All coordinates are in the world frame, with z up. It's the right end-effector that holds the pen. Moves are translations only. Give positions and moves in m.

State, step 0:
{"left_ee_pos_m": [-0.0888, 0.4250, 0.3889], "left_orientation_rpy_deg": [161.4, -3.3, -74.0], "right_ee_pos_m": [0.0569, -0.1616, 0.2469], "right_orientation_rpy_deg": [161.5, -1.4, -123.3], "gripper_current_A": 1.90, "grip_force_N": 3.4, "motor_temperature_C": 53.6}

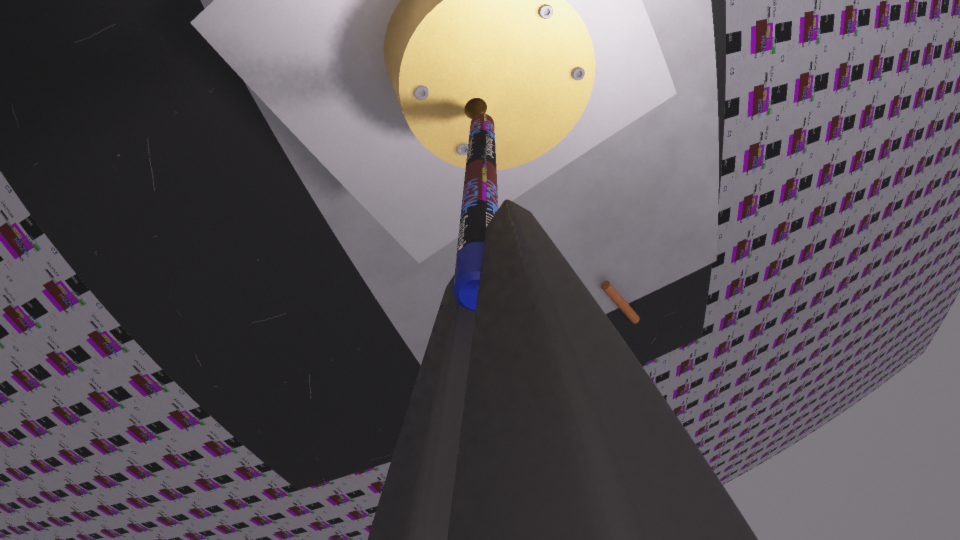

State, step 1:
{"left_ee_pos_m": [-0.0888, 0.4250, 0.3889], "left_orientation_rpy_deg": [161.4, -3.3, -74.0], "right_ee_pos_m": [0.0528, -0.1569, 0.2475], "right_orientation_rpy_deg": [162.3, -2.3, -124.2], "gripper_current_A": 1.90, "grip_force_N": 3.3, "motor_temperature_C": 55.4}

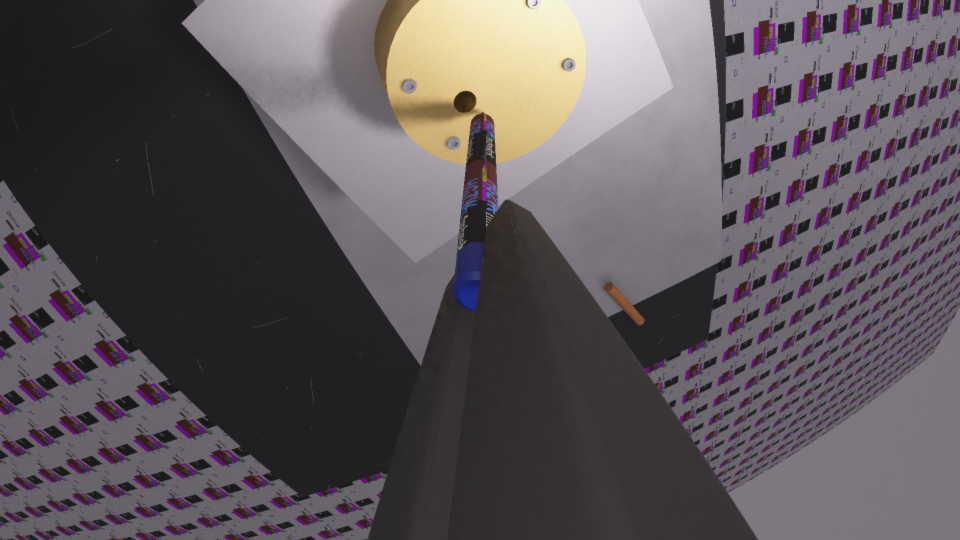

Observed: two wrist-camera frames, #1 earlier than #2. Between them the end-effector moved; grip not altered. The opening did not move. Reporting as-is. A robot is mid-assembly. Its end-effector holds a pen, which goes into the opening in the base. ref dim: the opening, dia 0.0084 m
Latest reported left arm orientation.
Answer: [161.4, -3.3, -74.0]

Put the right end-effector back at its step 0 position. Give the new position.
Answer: [0.0569, -0.1616, 0.2469]
